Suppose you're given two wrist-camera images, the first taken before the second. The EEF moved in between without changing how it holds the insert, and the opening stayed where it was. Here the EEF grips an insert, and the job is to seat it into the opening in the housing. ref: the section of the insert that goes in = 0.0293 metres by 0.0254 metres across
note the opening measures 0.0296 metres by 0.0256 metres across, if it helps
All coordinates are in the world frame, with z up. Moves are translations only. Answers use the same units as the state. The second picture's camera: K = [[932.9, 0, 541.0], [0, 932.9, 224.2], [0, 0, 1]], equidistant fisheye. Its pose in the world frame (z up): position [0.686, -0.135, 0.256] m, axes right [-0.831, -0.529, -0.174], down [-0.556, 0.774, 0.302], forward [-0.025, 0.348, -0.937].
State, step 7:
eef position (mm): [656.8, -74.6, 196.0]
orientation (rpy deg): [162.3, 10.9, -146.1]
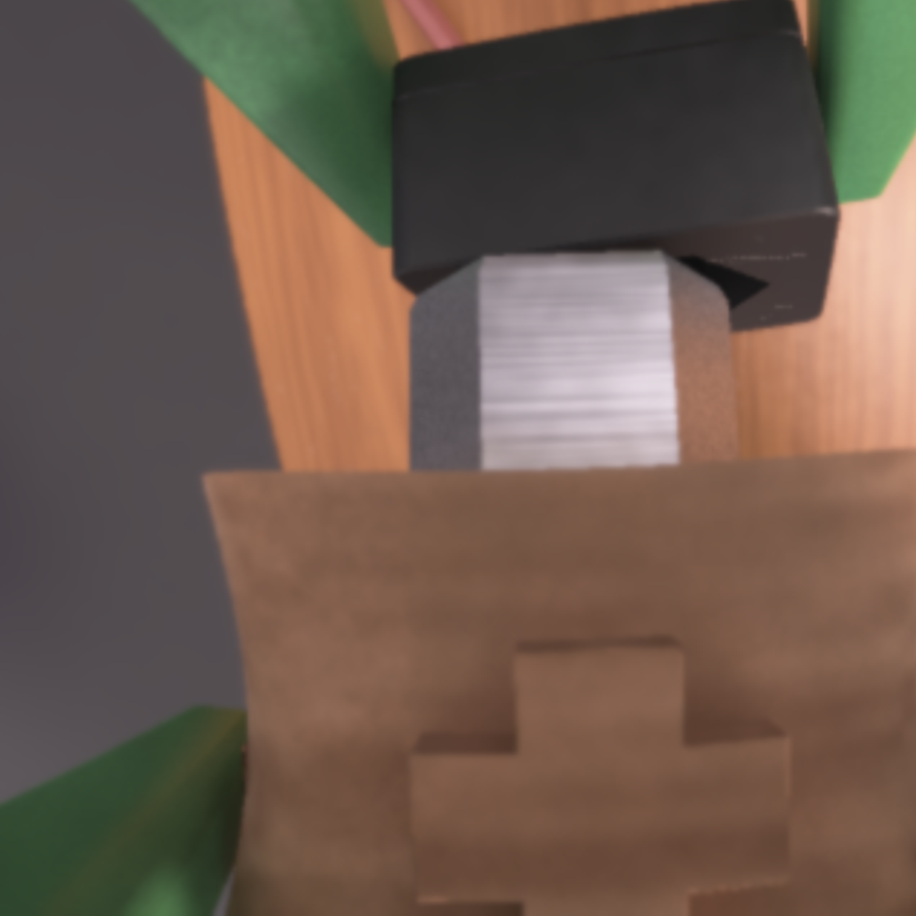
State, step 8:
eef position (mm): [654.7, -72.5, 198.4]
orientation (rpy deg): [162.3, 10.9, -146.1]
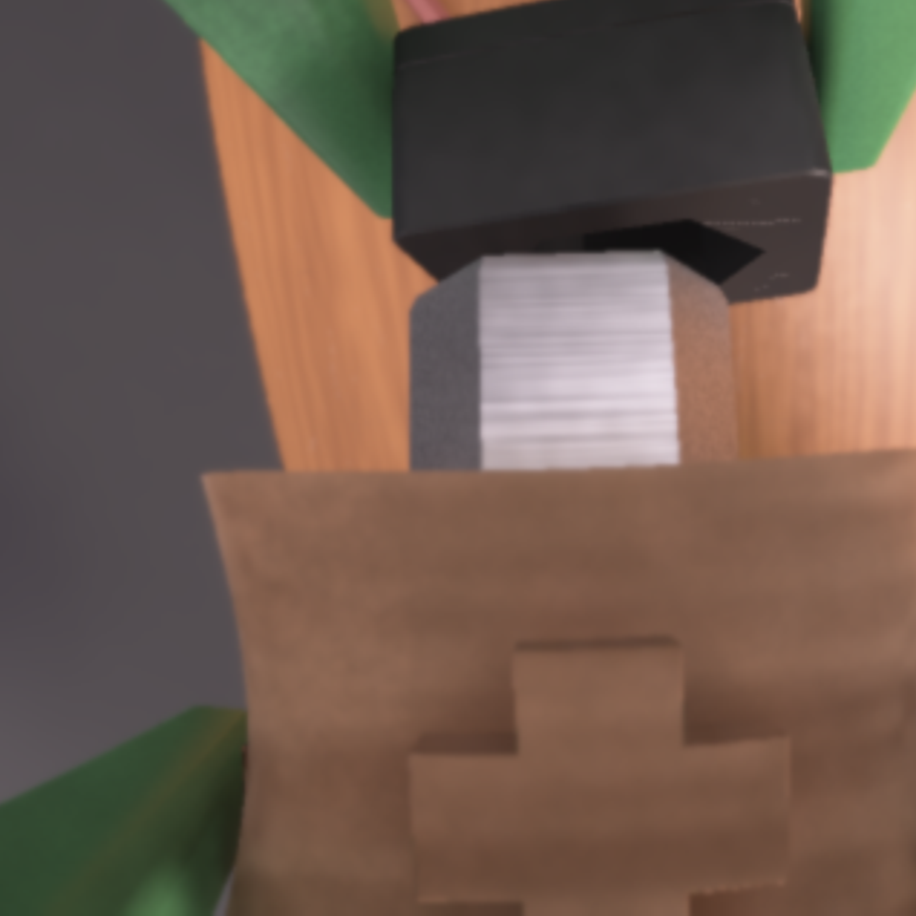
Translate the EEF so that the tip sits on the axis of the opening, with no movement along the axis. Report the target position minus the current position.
[-9.9, 4.8, -13.2]
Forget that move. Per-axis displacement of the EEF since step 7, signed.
[-2.1, 2.1, 2.4]
